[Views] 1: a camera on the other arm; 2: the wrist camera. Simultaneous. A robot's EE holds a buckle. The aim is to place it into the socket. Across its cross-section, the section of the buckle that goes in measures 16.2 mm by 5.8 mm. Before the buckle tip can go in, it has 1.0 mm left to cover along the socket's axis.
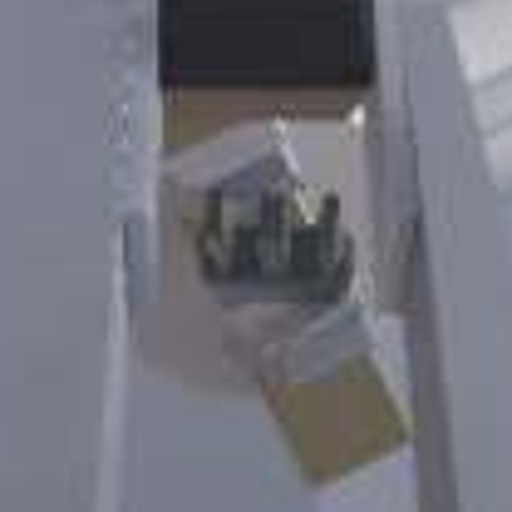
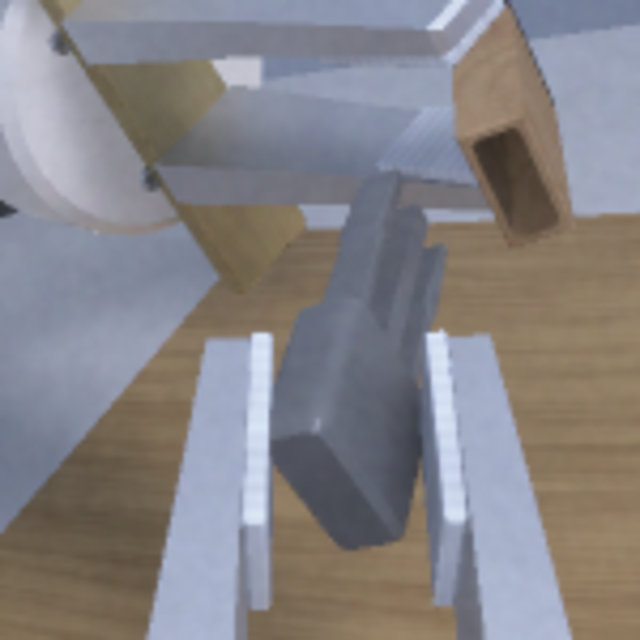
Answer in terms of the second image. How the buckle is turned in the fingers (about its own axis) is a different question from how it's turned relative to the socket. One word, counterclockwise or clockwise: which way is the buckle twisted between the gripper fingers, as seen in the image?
counterclockwise

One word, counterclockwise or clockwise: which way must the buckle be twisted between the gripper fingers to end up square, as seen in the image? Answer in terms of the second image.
clockwise

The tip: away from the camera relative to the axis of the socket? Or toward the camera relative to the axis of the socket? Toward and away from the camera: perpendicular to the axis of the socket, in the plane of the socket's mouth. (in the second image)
Away

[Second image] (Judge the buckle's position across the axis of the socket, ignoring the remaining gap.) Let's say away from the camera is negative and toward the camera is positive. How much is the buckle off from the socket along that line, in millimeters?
-3.5 mm

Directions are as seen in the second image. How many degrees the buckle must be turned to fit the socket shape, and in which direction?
3° clockwise

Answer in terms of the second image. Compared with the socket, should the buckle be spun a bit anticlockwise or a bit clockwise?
clockwise
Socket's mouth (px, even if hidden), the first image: [257, 81]
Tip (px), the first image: [272, 217]
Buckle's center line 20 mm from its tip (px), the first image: [275, 244]
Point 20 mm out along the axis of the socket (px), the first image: [254, 102]
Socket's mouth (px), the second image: [517, 184]
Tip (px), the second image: [404, 216]
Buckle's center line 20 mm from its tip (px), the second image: [378, 318]
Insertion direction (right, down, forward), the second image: [0.11, -0.55, 0.83]
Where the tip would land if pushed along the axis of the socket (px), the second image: [404, 212]
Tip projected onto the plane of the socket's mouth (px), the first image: [273, 216]

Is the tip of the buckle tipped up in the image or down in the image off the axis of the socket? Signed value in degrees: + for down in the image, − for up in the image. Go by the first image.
-8

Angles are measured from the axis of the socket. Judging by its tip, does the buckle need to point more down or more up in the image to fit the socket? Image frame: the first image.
down

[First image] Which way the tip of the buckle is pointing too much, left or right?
It points too much to the left.
